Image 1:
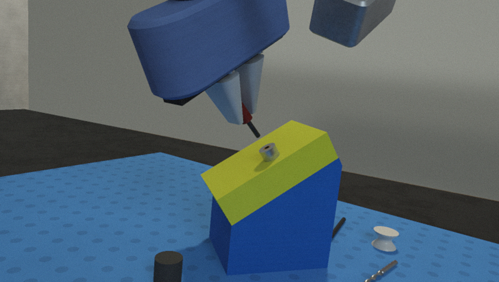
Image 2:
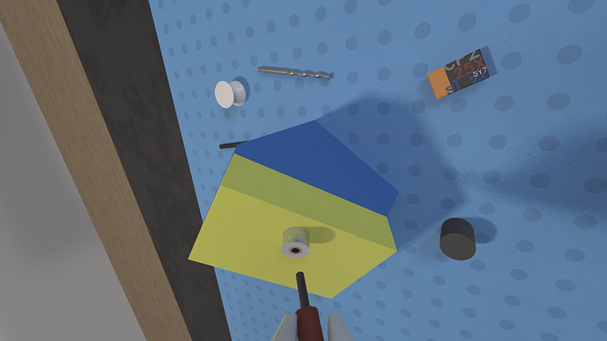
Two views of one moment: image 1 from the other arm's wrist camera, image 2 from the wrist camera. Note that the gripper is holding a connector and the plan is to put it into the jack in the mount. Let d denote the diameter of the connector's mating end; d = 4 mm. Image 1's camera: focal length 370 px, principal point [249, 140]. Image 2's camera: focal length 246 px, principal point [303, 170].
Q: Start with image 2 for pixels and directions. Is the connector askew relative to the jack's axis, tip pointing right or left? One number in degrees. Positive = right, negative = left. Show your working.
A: Tip at [299, 273]
20 mm back along its center line: [307, 317]
If it were straight, that would be at [297, 318]
The difference has a component of 9.0 px right
At about 2.39 px/mm, that's 9.0 / 2.39 = 3.8 mm
Its rear end leans asin(3.8 / 20) = 11° that way, so its tip points left
=> -11
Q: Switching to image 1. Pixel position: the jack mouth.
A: [266, 147]
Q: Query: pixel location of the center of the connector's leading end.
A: [258, 136]
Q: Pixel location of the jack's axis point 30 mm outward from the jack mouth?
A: [251, 116]
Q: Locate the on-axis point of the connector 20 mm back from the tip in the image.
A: [245, 118]
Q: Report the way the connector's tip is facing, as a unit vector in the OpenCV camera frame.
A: [0.52, 0.73, 0.45]
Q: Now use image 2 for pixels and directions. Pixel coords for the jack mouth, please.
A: [295, 250]
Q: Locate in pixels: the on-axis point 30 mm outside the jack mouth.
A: [292, 312]
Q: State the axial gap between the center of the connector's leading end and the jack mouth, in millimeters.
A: 12.3 mm
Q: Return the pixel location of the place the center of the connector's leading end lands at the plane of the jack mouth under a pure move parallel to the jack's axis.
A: [300, 250]
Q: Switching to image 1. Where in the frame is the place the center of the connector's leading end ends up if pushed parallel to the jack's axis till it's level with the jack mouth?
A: [265, 149]
